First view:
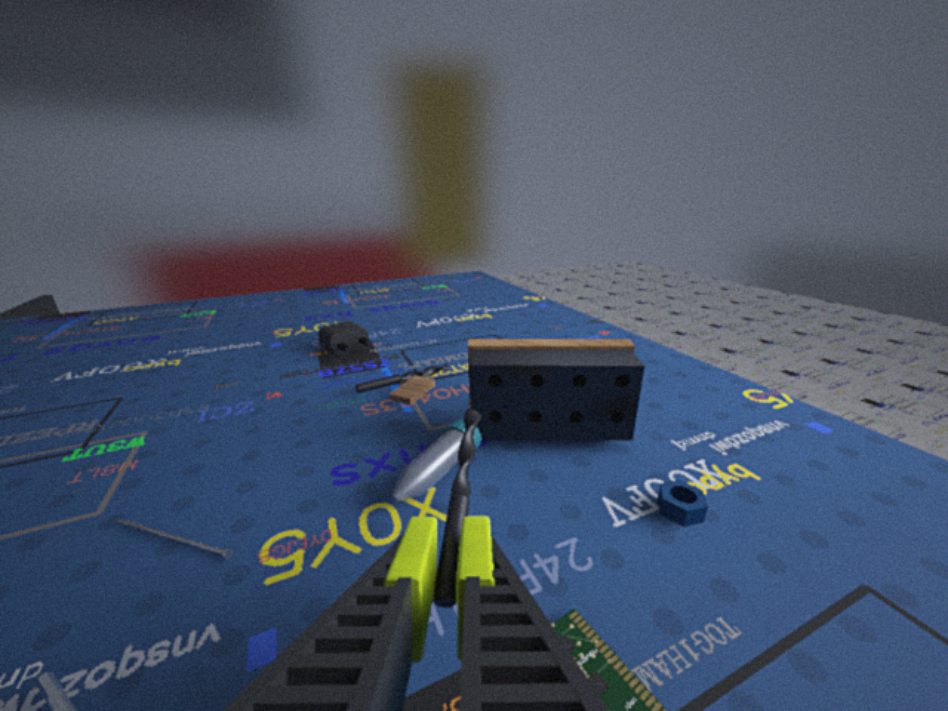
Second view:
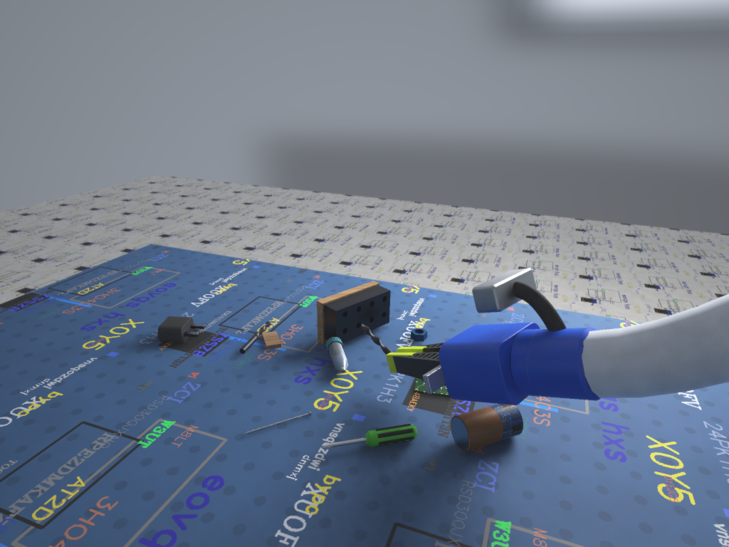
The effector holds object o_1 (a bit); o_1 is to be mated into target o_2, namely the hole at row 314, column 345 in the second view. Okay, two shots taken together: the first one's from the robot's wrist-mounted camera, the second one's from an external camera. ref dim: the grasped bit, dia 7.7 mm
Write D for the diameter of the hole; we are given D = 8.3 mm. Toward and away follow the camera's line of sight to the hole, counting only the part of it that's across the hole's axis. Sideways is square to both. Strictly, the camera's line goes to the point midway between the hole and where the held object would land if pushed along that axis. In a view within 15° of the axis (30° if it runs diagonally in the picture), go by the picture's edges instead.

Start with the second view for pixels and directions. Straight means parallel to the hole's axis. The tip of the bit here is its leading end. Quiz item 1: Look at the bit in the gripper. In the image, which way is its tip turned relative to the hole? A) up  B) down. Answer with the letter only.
A
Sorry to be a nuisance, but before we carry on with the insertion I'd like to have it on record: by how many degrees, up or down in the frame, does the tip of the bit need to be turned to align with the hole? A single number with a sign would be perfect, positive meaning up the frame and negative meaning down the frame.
-15°
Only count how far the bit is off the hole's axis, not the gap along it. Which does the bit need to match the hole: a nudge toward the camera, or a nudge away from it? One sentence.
It needs a nudge away from the camera.
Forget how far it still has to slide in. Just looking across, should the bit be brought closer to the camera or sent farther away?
farther away
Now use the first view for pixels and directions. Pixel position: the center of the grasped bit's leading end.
(473, 412)
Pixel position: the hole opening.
(495, 380)
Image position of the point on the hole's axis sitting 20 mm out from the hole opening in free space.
(495, 397)
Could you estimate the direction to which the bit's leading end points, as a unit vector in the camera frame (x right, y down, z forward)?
[0.11, -0.62, 0.77]
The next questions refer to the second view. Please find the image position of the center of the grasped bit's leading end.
(362, 325)
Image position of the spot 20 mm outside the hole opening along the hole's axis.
(355, 319)
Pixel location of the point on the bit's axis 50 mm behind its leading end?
(388, 352)
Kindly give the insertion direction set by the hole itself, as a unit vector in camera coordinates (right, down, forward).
[-0.68, -0.28, 0.67]
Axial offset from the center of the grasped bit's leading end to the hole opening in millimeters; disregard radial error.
44 mm
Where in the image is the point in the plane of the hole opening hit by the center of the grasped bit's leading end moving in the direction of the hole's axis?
(338, 313)
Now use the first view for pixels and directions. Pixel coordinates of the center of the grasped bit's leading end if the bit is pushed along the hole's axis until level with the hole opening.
(476, 372)
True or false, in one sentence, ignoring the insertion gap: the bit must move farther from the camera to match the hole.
True, it must move farther from the camera.
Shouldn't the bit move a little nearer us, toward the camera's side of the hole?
No
